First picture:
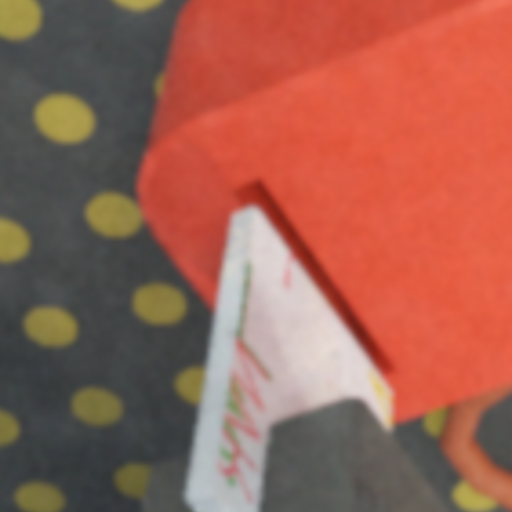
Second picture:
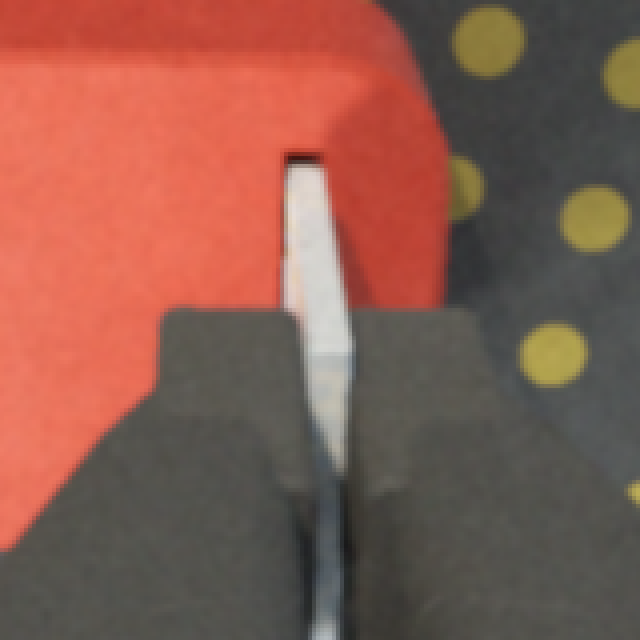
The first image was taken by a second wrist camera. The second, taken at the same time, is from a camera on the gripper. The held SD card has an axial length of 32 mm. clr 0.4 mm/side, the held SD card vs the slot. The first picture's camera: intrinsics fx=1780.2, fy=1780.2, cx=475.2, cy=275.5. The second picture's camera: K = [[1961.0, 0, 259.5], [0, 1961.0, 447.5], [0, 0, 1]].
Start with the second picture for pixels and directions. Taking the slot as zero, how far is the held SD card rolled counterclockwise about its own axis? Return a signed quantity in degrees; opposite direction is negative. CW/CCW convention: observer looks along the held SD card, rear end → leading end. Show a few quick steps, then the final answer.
Across its leading end, its midline runs from [284, 332] to [314, 333]
Matched to the slot, that would run from [284, 332] to [314, 333]
So it's rolled about 0°
Answer: 0

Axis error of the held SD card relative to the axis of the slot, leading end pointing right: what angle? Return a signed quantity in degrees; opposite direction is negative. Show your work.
Leading end at [299, 332]
30 mm back along its center line: [320, 532]
If it were straight, that would be at [321, 533]
The difference has a component of 0.5 px left
At about 17.75 px/mm, that's 0.5 / 17.75 = 0.0 mm
Its rear end leans asin(0.0 / 30) = 0° that way
Answer: 0

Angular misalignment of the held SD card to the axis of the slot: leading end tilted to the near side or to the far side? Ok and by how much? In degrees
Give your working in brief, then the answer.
Leading end at [299, 332]
30 mm back along its center line: [320, 532]
If it were straight, that would be at [321, 533]
The difference has a component of 1.2 px to the near side
At about 15.67 px/mm, that's 1.2 / 15.67 = 0.1 mm
Its rear end leans asin(0.1 / 30) = 0° that way
Answer: 0 deg
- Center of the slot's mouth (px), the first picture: [318, 284]
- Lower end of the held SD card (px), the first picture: [315, 306]
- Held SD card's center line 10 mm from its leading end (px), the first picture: [307, 387]
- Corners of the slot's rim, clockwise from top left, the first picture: [230, 189], [260, 177], [398, 371], [370, 381]
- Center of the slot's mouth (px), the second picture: [297, 318]
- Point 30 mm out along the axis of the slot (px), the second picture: [318, 510]
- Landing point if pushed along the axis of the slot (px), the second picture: [297, 317]
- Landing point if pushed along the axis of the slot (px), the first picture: [318, 284]
